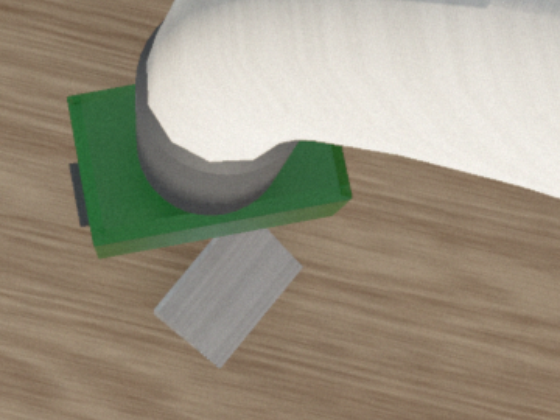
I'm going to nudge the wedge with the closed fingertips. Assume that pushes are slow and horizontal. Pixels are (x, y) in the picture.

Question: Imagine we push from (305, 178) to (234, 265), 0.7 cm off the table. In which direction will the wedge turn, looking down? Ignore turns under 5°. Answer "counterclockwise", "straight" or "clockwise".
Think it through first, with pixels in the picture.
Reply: In the picture, it goes mostly down.
The center of mass is at (220, 281).
The push's line passes through the center of mass.
Pushing down, through the center of mass, slides it with almost no turn.
Answer: straight
